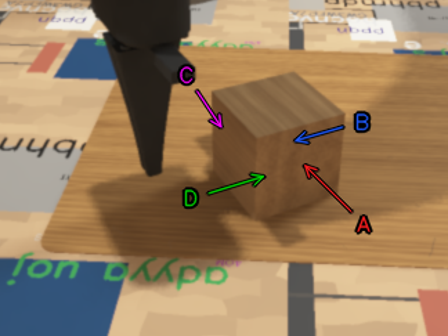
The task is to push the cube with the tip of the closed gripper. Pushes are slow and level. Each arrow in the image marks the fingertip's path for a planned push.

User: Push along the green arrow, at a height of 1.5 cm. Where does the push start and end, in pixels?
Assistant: From [208, 193] to [263, 176]

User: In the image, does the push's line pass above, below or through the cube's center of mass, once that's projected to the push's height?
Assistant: Below it

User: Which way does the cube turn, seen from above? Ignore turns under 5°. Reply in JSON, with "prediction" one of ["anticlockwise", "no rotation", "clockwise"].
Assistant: {"prediction": "anticlockwise"}
